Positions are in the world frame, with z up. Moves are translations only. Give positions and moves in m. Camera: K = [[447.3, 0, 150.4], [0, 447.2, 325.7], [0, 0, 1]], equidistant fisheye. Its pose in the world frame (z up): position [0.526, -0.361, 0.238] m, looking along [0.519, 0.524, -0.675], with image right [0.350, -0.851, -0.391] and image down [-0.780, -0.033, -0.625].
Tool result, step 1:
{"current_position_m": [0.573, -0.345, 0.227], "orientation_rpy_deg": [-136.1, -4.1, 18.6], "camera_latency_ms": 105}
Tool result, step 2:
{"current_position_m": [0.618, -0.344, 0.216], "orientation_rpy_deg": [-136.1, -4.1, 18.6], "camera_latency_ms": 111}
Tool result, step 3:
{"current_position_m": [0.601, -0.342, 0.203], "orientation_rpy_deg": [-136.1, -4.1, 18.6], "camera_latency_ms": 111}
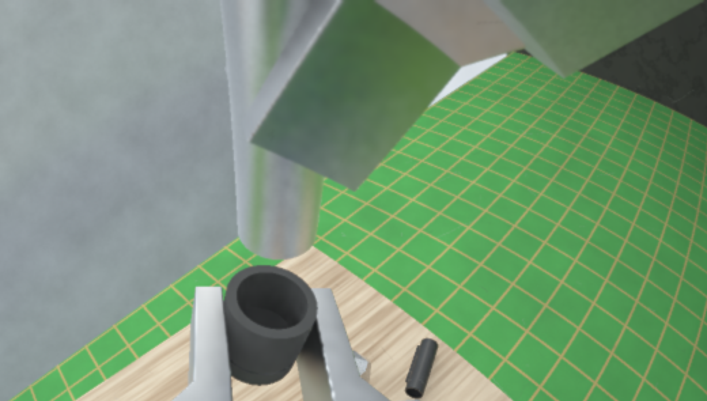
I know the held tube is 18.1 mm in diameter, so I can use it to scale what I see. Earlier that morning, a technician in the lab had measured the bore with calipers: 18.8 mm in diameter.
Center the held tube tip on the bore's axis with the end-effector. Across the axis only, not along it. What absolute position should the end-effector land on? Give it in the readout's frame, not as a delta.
[0.598, -0.345, 0.202]
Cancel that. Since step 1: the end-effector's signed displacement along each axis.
[0.028, 0.003, -0.024]
